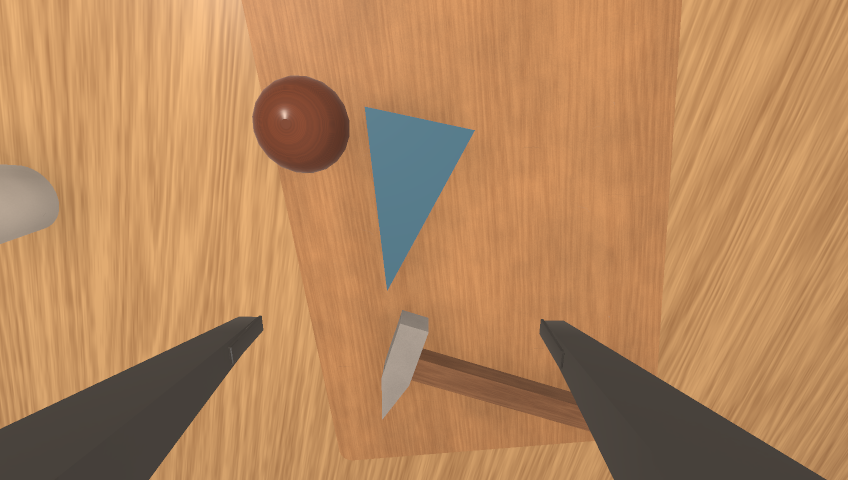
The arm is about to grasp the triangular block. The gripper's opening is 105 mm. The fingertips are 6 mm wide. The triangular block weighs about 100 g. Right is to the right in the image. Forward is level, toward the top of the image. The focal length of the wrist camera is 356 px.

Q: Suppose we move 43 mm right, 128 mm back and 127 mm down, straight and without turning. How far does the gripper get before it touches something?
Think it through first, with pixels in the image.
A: Path of the gripper's tip: (400, 324) to (467, 389)
Height above the table: 124 mm to -3 mm
After 151 mm, a finger hits the hammer at (389, 385).
Answer: About 151 mm
